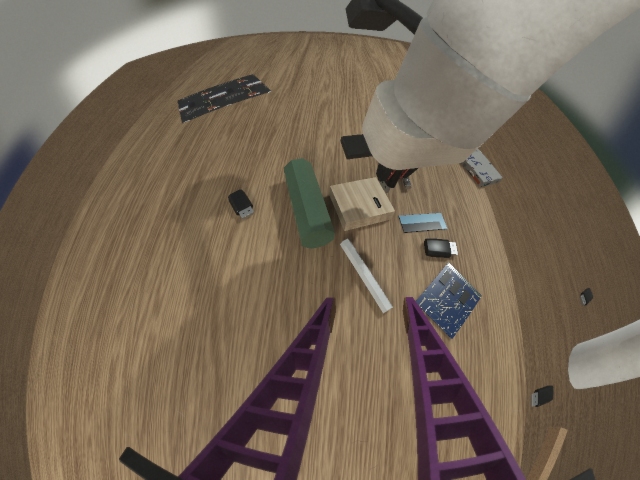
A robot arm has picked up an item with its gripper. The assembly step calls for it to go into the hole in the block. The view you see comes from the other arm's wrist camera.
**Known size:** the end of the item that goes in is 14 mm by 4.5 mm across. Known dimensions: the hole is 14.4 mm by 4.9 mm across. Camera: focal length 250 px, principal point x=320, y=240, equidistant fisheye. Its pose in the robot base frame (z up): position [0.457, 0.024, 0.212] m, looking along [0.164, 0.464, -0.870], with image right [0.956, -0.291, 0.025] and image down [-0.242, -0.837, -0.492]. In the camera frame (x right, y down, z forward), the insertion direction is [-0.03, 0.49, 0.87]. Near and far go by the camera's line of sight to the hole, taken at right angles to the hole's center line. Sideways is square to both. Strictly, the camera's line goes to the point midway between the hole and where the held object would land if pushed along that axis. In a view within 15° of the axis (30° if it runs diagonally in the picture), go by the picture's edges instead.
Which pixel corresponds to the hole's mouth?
x=377, y=202

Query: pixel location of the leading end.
x=384, y=188

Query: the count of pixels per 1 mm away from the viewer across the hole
0.7

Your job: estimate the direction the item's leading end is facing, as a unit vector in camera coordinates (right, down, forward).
[-0.16, 0.59, 0.79]

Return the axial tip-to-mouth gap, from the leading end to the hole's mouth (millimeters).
26.3

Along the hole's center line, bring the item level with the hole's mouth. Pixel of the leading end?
x=378, y=205

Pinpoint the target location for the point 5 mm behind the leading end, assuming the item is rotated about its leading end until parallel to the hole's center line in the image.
x=385, y=184

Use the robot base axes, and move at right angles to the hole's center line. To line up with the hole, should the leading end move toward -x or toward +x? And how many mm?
0.1 mm +x

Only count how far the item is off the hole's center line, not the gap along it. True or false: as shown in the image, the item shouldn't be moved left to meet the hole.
False

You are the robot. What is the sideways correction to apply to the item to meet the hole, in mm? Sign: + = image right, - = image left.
-2.1 mm

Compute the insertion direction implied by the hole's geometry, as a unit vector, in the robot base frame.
[0.00, 0.00, -1.00]

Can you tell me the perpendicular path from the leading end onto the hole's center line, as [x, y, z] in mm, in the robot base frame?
[0.1, 3.4, 0.0]

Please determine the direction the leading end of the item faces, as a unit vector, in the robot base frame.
[-0.16, -0.08, -0.98]
